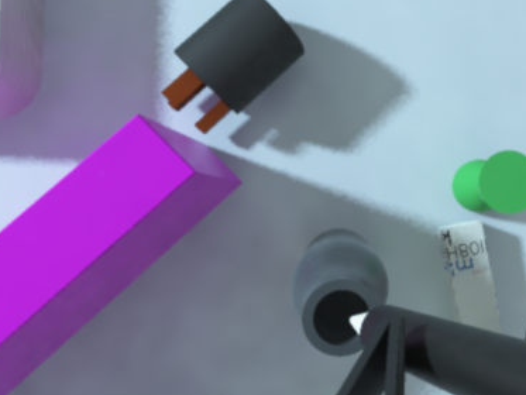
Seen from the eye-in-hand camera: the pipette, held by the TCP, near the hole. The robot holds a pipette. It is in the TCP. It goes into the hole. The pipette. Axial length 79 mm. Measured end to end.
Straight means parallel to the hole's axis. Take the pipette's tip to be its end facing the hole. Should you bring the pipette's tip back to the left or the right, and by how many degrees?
The right, 21°

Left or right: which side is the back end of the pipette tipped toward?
Right

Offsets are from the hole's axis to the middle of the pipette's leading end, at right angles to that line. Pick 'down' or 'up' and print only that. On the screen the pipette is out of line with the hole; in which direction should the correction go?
down

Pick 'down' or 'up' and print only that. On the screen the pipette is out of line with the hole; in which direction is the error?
up

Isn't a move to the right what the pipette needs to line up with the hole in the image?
No

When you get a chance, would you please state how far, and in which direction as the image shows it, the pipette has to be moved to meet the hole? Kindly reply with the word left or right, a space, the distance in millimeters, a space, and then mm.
left 2.8 mm

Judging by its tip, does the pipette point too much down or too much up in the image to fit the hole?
down

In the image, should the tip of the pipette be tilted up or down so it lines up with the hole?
up

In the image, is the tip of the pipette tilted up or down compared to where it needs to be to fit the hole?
down
